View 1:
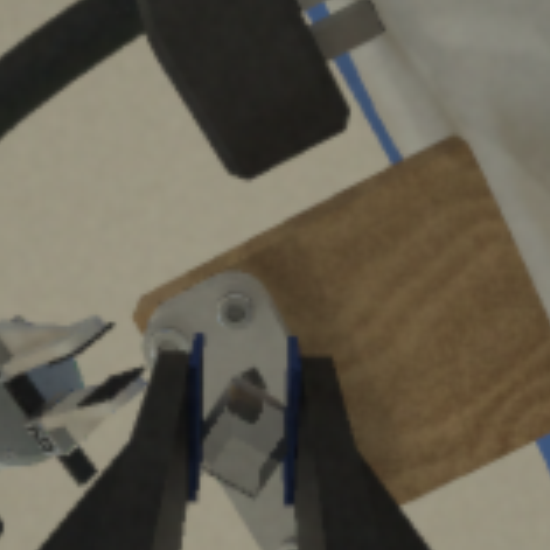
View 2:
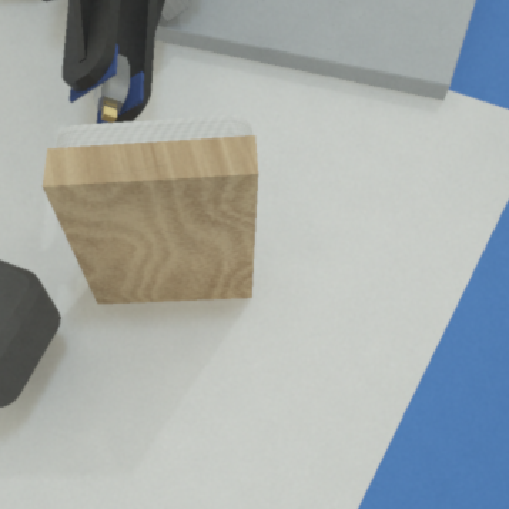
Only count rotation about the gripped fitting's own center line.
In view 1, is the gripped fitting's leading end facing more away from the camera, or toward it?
Away

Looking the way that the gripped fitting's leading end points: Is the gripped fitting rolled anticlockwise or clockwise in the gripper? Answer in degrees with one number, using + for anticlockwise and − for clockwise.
-30

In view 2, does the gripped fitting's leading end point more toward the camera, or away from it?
Toward

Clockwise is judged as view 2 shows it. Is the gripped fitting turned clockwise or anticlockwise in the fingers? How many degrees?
Anticlockwise, 30°
